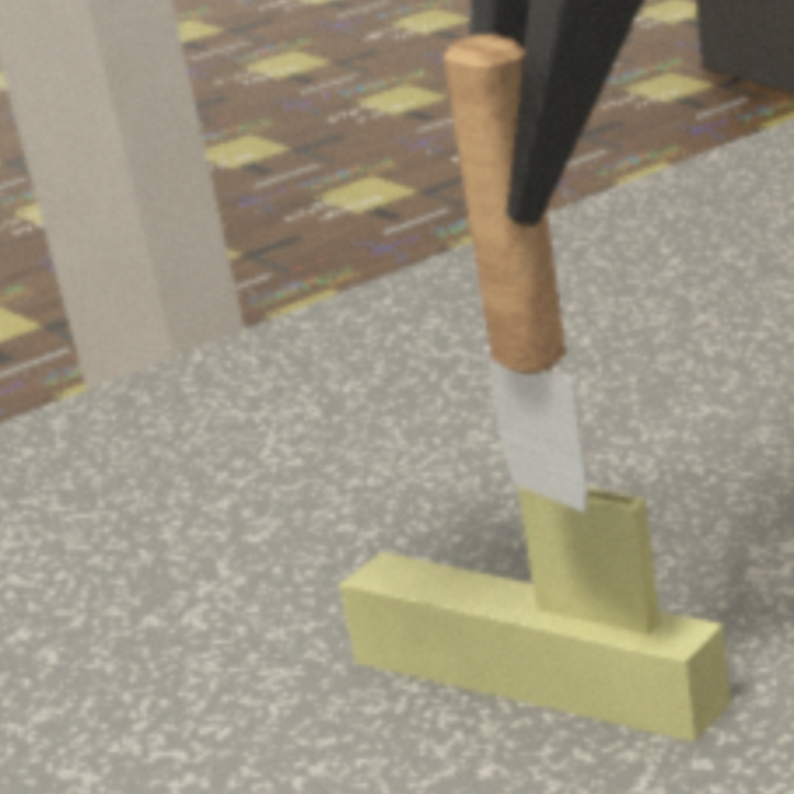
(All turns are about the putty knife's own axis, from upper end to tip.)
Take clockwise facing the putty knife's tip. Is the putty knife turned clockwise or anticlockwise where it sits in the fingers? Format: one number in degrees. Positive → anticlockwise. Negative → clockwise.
-22
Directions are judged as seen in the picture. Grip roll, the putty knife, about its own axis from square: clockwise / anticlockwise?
Anticlockwise
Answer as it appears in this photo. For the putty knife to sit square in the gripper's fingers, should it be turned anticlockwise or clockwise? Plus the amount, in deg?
Clockwise, 22°
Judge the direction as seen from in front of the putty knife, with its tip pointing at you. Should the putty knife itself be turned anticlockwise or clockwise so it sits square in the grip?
Anticlockwise
